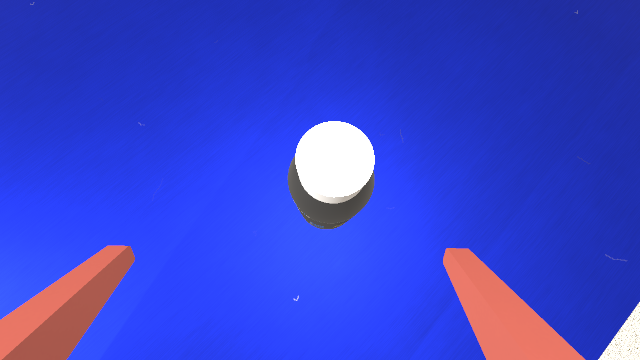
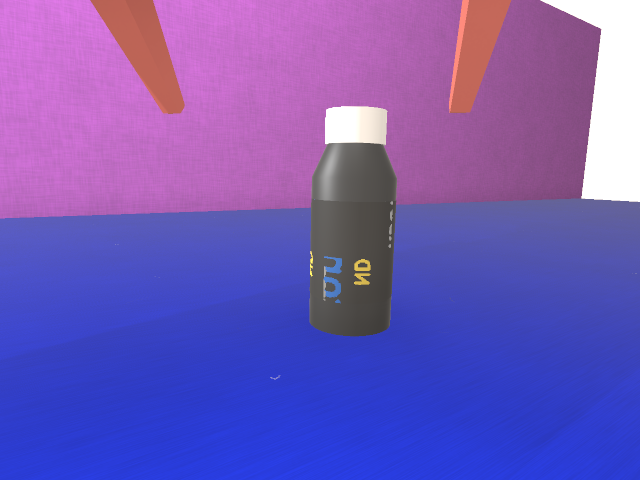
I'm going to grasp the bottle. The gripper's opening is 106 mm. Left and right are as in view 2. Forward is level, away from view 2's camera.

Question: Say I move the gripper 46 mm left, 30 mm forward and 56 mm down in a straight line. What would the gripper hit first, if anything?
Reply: The bottle
